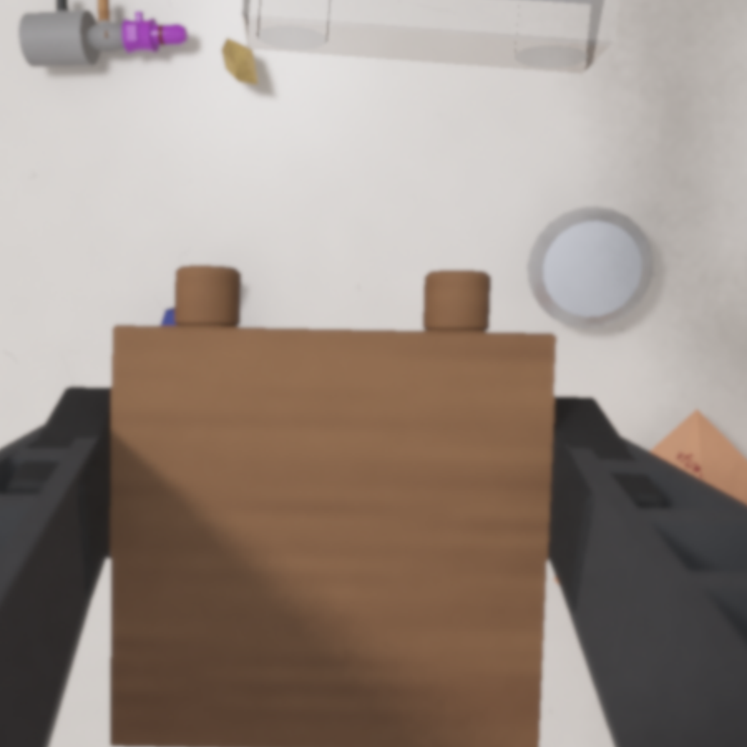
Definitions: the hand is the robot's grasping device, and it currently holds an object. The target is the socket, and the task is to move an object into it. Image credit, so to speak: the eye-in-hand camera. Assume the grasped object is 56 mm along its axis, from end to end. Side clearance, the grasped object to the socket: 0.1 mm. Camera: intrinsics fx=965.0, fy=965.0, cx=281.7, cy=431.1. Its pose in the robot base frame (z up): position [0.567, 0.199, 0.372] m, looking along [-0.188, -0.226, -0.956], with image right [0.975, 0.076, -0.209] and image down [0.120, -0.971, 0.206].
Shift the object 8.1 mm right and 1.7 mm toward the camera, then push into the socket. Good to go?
Not yet. Swing the object's rear end 3° left, pivoting on its leading end. Then make that move, and slide it straight in.
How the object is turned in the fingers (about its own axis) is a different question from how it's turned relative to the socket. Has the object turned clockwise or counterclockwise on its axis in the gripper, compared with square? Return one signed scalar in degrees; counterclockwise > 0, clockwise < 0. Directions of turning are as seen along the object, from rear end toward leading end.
0
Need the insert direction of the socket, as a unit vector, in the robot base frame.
[-0.03, 0.99, -0.15]
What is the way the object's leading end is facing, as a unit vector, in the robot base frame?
[-0.09, 0.99, -0.13]
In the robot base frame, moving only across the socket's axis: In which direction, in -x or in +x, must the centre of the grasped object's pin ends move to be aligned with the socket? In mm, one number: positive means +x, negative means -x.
8.3
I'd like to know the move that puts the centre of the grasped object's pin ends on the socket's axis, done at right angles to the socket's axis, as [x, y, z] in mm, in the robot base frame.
[8.3, 0.3, 0.7]
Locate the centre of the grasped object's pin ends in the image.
x=332, y=269
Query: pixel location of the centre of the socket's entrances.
x=421, y=47
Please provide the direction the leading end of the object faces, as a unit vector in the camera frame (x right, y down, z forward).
[0.02, -1.00, -0.08]
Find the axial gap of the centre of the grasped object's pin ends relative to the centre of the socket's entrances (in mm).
25.7 mm
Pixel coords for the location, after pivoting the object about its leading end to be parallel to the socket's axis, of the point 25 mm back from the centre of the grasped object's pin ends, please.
x=315, y=478
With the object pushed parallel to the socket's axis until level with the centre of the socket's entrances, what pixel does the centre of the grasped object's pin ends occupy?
x=350, y=48
